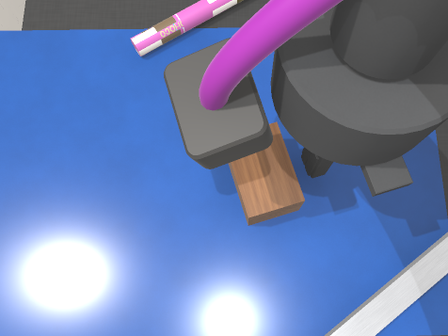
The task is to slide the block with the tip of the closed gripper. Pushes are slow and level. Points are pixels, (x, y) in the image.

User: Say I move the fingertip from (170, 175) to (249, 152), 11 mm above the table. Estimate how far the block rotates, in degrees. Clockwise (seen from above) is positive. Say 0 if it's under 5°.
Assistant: 28
